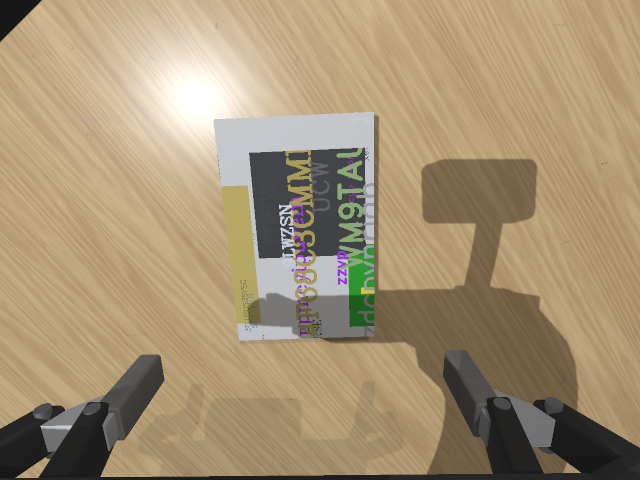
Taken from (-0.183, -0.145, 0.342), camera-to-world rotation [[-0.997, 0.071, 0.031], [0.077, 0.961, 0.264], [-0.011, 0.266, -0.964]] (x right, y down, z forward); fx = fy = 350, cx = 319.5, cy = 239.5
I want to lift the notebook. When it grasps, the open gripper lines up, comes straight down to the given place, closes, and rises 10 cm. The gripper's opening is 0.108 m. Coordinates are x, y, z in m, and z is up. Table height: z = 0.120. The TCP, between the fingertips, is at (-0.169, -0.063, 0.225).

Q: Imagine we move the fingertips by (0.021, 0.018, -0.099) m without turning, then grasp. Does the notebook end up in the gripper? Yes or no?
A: No

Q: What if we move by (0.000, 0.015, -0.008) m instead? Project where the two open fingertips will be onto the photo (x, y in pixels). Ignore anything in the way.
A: (179, 387) and (436, 383)

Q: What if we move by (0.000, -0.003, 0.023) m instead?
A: (129, 402) and (467, 398)

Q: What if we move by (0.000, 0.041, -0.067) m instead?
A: (224, 357) and (404, 355)

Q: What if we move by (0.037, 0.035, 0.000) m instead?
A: (92, 445) and (350, 442)

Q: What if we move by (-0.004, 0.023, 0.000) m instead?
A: (184, 415) and (453, 412)

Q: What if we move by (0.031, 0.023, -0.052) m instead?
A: (157, 349) and (353, 346)
